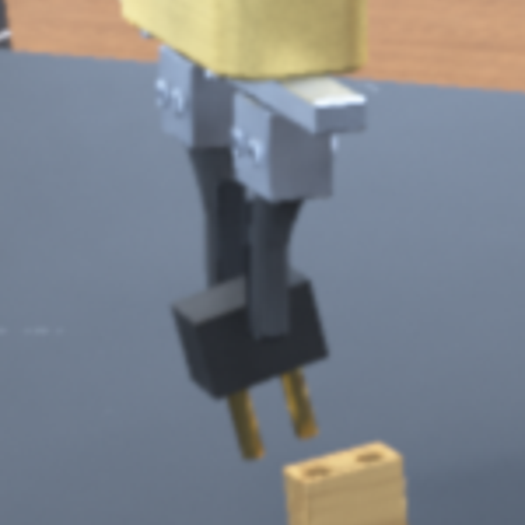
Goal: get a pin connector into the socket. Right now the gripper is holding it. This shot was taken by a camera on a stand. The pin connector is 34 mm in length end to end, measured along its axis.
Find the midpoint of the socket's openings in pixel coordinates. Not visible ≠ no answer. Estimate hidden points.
(342, 462)
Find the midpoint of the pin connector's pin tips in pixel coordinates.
(280, 444)
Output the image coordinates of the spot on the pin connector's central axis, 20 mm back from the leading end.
(256, 355)
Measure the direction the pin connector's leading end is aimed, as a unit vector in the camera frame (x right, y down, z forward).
[0.17, 0.82, 0.54]
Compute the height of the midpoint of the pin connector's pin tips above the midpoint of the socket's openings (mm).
4
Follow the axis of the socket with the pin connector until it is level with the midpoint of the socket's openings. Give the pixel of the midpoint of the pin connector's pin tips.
(282, 462)
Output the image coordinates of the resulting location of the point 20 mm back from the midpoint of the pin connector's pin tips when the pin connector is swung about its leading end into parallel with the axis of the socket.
(270, 350)
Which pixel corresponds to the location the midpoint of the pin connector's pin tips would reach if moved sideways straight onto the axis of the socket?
(341, 444)
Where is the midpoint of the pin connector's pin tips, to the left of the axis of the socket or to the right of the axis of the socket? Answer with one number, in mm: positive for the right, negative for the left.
-12
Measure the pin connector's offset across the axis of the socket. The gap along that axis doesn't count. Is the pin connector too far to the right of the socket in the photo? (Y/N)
N
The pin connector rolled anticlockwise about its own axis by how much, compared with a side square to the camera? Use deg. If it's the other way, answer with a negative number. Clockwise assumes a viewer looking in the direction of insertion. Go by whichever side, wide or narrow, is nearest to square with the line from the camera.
17
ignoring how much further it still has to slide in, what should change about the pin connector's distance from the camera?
make it closer
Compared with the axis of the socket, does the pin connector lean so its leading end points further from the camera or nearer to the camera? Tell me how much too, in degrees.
4° further
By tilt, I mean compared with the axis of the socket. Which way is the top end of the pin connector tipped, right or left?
It's tipped left.
